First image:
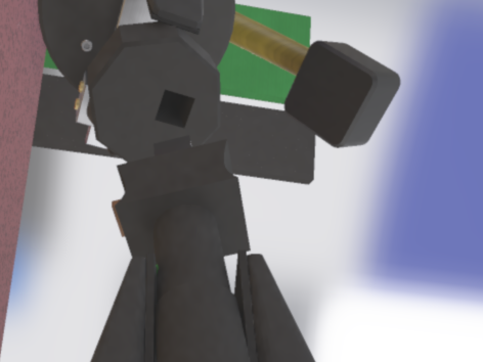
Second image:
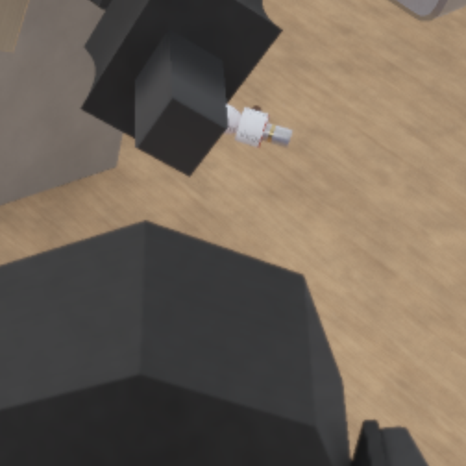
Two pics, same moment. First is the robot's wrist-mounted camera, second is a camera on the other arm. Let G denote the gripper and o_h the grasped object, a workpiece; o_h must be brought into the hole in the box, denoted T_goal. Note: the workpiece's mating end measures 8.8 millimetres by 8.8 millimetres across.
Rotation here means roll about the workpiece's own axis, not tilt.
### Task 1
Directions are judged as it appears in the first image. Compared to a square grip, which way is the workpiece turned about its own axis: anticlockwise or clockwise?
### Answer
Anticlockwise
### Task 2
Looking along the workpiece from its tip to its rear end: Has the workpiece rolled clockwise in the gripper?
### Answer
Yes
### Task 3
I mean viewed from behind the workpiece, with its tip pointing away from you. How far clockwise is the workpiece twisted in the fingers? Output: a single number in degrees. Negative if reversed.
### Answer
-11
